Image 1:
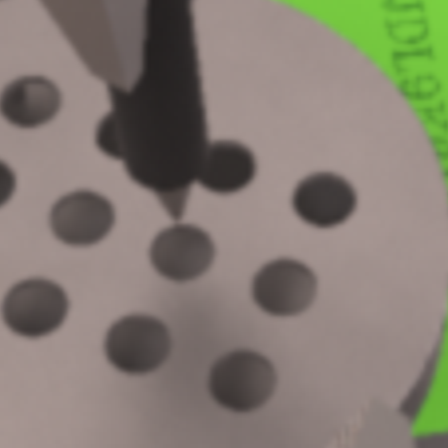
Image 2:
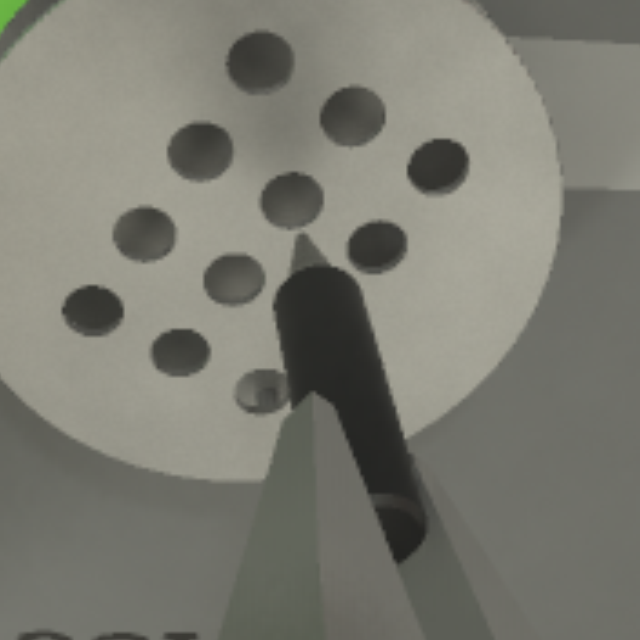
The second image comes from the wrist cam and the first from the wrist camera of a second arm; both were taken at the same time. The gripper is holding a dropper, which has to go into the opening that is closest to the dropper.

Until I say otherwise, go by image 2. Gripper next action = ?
It's lined up and straight, so slide it straight in.
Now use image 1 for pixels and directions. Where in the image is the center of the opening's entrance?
(182,252)
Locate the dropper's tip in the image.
(176,216)
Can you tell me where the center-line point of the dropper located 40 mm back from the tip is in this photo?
(151,64)
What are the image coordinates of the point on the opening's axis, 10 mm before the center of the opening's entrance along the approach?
(178,219)
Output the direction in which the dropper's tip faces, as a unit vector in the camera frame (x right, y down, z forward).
[-0.01, 0.46, 0.89]
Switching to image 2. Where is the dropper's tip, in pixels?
(301,237)
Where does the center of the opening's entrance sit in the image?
(292,201)
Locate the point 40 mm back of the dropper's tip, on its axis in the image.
(341,401)
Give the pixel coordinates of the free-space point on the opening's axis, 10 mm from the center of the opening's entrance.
(299,231)
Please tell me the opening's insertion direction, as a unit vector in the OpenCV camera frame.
[0.00, -0.51, 0.86]
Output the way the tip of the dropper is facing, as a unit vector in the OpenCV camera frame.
[-0.02, -0.53, 0.85]
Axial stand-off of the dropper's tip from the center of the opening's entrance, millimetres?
11.6 mm
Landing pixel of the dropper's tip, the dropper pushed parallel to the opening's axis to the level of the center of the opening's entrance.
(293,202)
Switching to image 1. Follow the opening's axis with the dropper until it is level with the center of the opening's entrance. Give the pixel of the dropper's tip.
(181,253)
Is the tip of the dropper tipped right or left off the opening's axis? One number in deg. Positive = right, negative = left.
+1
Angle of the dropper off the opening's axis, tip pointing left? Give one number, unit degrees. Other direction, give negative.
-1
